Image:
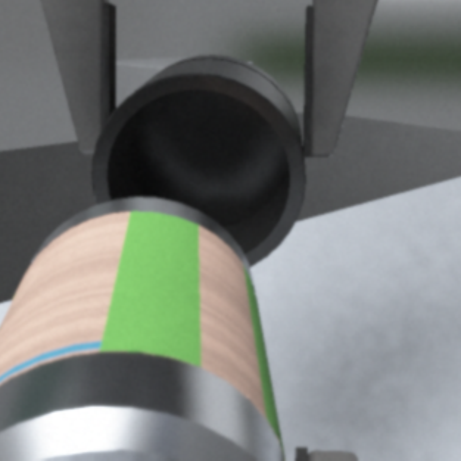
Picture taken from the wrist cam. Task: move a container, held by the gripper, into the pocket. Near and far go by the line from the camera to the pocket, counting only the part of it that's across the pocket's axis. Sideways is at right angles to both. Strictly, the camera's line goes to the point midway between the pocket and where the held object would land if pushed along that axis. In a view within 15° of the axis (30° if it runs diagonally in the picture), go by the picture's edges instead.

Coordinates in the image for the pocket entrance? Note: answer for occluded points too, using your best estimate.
(198, 179)
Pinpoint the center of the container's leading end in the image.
(142, 296)
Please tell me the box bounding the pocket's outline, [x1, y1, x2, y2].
[107, 90, 289, 264]
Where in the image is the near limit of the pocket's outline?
(233, 97)
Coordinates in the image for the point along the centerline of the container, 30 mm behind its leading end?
(121, 450)
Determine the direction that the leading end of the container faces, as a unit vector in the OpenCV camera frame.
[-0.12, -0.27, 0.96]
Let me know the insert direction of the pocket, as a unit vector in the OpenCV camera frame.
[0.01, -0.21, 0.98]
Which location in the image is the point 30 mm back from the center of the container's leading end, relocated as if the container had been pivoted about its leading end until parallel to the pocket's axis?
(81, 437)
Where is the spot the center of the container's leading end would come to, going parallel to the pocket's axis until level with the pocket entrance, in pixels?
(172, 225)
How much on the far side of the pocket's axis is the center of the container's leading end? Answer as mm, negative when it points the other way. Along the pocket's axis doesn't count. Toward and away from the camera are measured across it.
10.1
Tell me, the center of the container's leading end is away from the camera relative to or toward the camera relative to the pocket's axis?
Away
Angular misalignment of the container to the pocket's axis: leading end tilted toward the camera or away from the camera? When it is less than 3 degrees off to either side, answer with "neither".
neither
